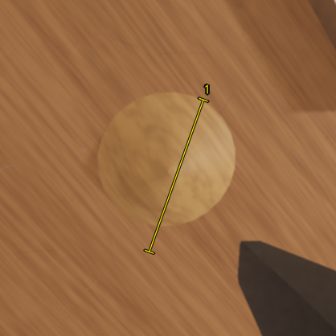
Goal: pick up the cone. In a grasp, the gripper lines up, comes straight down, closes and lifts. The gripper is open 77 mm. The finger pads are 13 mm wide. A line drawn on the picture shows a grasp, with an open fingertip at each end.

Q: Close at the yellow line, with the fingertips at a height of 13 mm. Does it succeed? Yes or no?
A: No
